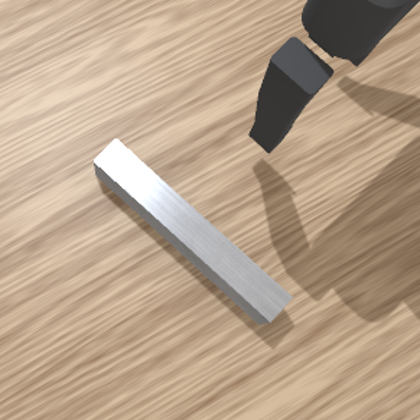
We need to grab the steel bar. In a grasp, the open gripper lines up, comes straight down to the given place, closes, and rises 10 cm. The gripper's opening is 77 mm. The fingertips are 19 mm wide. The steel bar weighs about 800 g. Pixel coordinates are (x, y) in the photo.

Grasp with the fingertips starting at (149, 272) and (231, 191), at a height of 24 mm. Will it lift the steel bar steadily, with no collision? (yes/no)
yes
